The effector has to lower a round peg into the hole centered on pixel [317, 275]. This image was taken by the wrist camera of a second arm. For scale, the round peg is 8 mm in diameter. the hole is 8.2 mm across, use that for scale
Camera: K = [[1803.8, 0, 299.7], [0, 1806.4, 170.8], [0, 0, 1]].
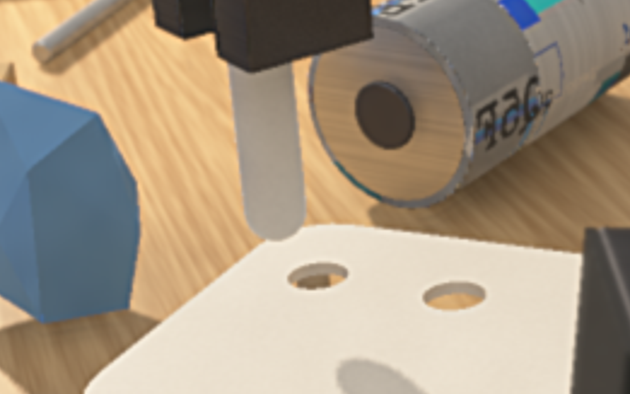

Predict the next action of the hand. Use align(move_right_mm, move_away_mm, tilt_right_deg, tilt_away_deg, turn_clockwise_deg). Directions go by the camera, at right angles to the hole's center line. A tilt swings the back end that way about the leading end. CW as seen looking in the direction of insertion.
align(4.5, 6.8, -1, 1, 0)

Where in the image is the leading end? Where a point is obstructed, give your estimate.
(278, 238)

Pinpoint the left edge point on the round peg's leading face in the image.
(264, 239)

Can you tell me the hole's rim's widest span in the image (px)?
62 px

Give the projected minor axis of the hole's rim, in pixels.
26 px

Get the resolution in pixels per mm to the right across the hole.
7.6

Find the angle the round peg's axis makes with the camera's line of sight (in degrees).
65°

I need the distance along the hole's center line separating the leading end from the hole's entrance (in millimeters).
9.1 mm

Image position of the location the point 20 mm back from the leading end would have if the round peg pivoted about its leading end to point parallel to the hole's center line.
(259, 89)

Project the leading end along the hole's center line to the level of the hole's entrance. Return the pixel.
(286, 302)
